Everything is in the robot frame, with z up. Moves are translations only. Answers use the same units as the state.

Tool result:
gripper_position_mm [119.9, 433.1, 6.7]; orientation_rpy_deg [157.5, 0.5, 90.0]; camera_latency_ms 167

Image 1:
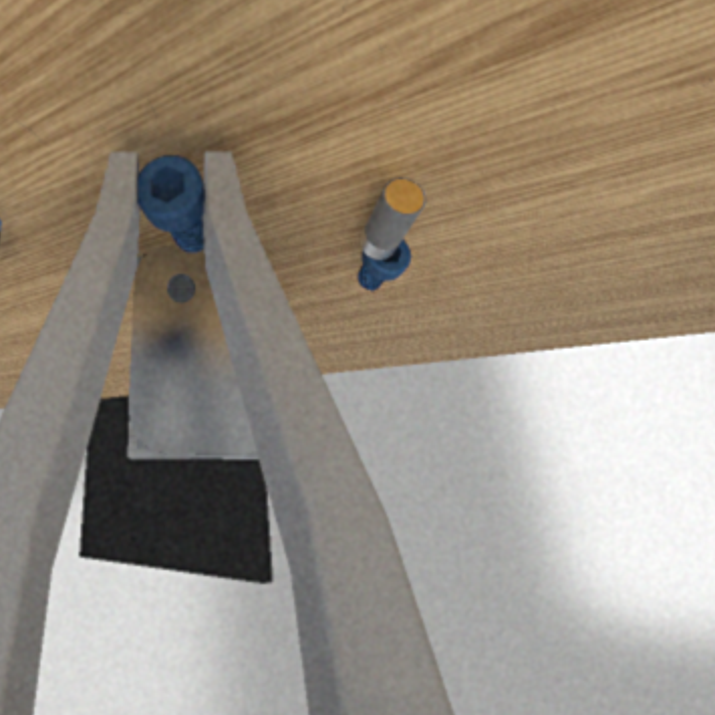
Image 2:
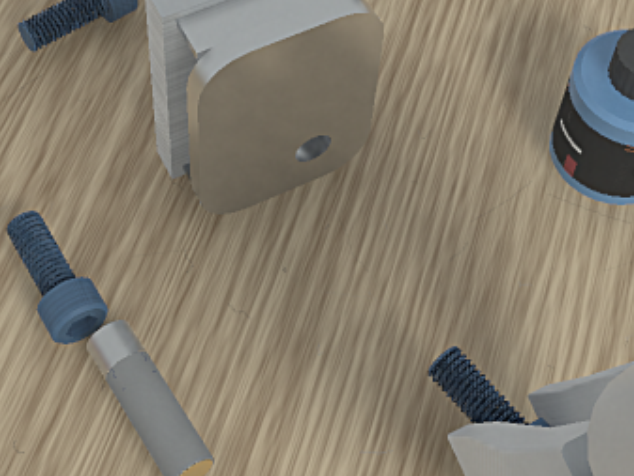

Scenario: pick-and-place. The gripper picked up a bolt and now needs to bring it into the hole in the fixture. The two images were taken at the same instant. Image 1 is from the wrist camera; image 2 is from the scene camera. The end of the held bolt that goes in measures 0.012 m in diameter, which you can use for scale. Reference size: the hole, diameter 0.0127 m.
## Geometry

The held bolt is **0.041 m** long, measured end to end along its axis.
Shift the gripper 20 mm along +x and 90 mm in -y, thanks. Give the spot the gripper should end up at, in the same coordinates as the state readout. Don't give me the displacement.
[139.9, 343.1, 6.7]
